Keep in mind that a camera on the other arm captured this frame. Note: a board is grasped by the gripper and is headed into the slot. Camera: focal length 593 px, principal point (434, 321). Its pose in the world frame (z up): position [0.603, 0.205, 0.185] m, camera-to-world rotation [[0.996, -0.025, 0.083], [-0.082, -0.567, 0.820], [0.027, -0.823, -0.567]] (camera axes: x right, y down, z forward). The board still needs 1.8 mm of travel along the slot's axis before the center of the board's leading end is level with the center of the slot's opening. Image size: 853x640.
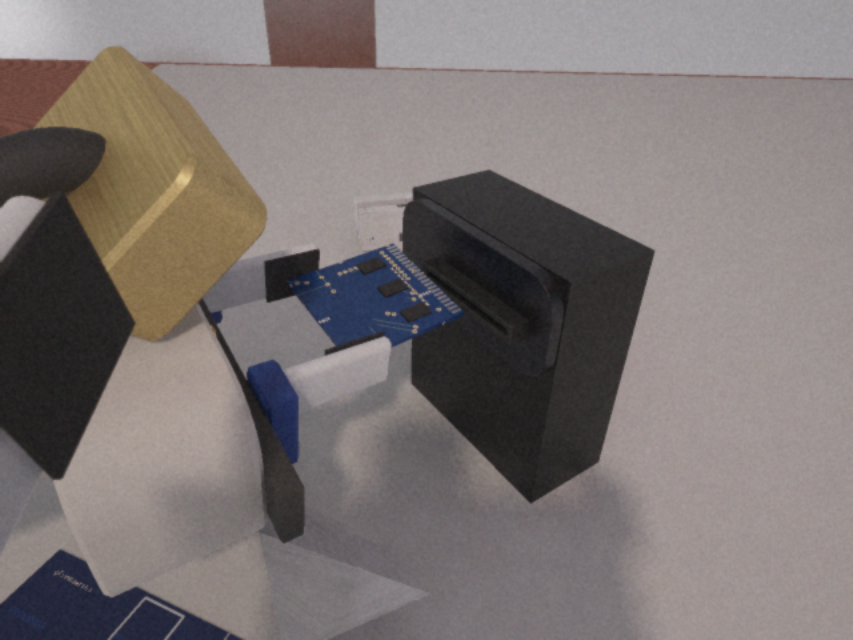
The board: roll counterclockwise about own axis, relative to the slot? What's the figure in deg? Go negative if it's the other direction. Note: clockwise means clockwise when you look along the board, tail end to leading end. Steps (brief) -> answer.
Across its leading end, its midline runs from (393, 245) to (463, 312)
Matched to the slot, that would run from (393, 253) to (464, 304)
So it's rolled about 10° clockwise
So: -10

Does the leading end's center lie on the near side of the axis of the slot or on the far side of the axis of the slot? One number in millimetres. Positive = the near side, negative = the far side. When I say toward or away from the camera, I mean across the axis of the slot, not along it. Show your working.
Leading end at (426, 277), slot at (462, 300)
Gap along the axis ≈ 1.8 mm
Pushed straight in, it lands at (430, 275)
Its miss has a component of 21.8 px to the far side
Scale that way ≈ 1.48 px/mm
Offset = 21.8 / 1.48 = 14.7 mm
So: -14.7

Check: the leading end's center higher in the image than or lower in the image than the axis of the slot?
Higher

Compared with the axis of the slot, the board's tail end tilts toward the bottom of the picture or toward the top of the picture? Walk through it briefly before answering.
Leading end at (426, 277)
30 mm back along its center line: (353, 306)
If it were straight, that would be at (352, 301)
The difference has a component of 5.0 px toward the bottom of the picture
At about 3.01 px/mm, that's 5.0 / 3.01 = 1.7 mm
Its tail end leans asin(1.7 / 30) = 3° that way, so its leading end points toward the top of the picture
So: Down

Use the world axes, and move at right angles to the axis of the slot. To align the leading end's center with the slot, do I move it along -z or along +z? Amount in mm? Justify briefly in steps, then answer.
Move toward the bottom of the picture ≈ 11.8 mm, along [0.30, -0.52, -0.80]
Move to the far side ≈ -14.7 mm, along [-0.40, 0.69, -0.61]
z: 11.8 × -0.8 + -14.7 × -0.61 = -0.5 mm
So: -z, 0.5 mm

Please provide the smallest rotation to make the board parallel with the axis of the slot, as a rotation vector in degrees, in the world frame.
[-1, 3, -1]

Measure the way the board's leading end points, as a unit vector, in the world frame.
[0.85, 0.52, 0.05]

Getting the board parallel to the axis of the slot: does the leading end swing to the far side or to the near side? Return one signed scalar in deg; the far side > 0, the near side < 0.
1

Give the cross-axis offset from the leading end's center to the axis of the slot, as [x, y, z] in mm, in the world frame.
[9.5, -16.3, -0.5]
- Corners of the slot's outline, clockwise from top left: (425, 269), (506, 329), (505, 336), (425, 275)
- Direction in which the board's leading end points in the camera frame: [0.81, -0.36, 0.47]
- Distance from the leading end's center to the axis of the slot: 18.9 mm
